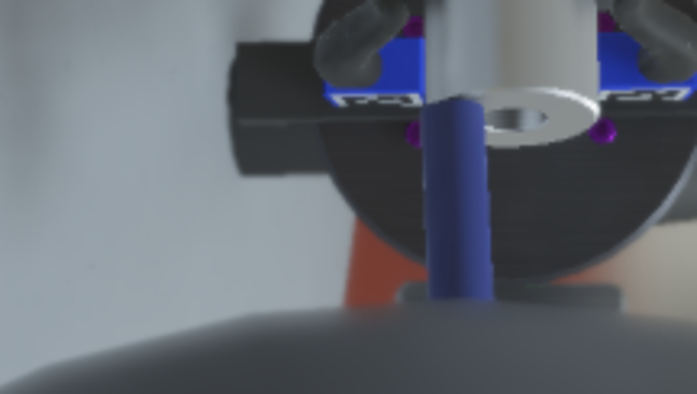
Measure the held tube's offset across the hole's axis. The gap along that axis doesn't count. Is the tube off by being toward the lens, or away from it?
Toward the lens, 4.9 mm.
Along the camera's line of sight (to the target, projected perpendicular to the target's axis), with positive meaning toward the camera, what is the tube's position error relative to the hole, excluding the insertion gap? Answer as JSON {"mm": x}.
{"mm": 4.9}
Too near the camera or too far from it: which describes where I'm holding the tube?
Too near the camera.
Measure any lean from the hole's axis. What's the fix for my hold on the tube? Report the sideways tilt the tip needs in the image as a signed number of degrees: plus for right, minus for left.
2°
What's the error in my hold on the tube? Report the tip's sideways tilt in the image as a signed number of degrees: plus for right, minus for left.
-2°
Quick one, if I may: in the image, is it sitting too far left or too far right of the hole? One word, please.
left
